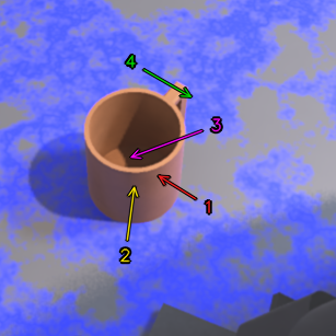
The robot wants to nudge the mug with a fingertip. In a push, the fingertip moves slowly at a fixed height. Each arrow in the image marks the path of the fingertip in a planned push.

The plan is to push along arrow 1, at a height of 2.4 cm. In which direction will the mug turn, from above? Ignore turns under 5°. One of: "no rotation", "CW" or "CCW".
no rotation
